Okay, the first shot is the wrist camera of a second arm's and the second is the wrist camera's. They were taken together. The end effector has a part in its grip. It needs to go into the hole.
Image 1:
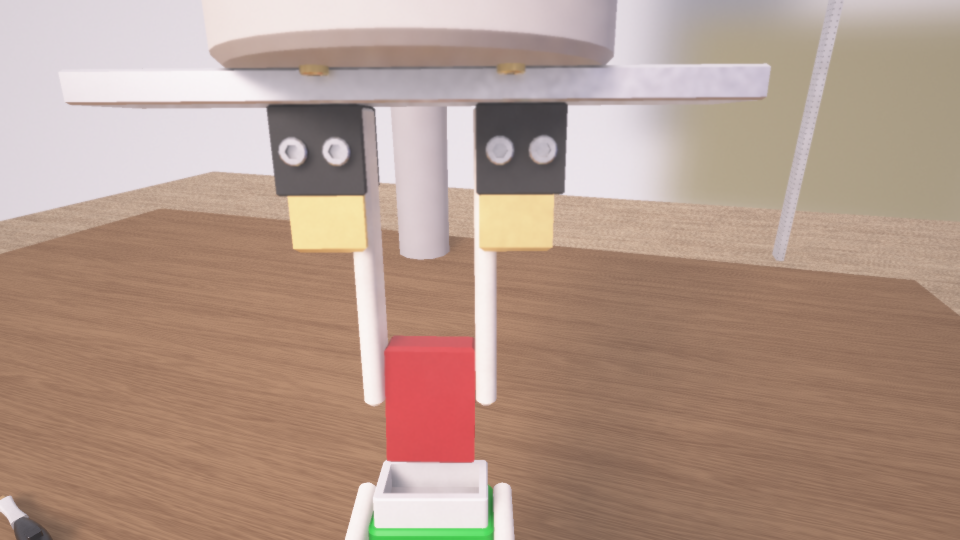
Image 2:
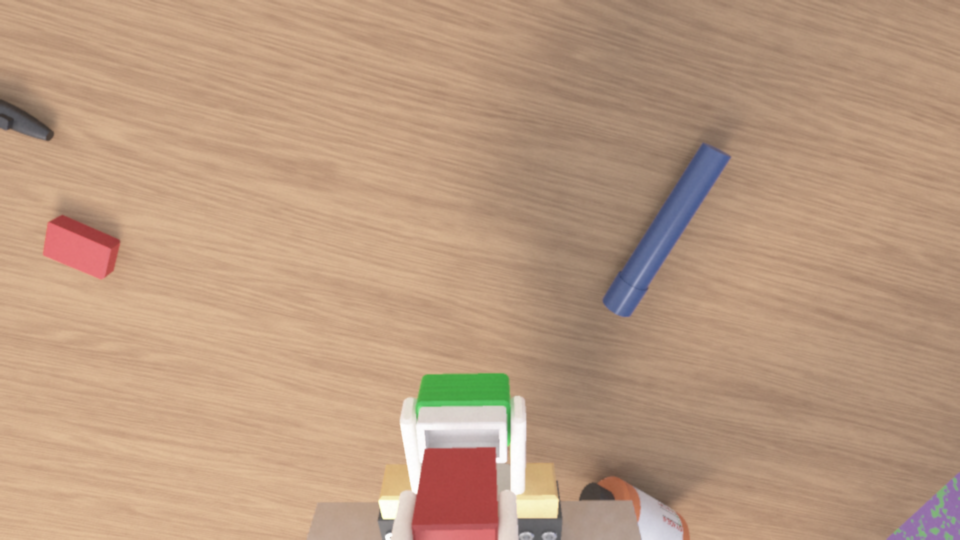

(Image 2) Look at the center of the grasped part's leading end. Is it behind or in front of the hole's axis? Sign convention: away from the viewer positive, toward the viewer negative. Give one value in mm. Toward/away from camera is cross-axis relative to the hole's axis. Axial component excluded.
0
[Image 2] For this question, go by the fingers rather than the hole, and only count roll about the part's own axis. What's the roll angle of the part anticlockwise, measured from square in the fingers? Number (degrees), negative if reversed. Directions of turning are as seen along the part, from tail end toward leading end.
0
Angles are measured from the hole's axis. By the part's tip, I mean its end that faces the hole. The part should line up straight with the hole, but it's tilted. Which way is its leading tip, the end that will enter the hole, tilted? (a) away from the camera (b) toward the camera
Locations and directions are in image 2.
a
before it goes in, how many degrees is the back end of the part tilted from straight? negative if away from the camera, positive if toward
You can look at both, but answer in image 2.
+3°
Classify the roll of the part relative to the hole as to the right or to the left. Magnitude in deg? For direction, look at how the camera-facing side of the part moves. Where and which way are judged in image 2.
0 deg
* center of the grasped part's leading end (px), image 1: (432, 454)
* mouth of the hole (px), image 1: (433, 478)
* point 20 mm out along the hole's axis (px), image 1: (430, 403)
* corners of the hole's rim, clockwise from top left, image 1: (390, 463), (479, 464), (478, 493), (382, 493)
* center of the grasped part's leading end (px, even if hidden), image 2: (460, 458)
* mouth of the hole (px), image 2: (462, 443)
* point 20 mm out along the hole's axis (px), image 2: (458, 497)
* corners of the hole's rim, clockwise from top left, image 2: (423, 429), (499, 428), (500, 458), (426, 458)
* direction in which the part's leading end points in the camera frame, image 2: [0.01, -0.34, 0.94]
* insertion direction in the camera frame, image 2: [0.02, -0.39, 0.92]
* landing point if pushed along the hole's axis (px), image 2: (462, 442)
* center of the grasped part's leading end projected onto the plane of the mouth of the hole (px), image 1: (432, 476)
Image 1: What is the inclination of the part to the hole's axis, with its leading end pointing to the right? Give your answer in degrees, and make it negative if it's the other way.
-1
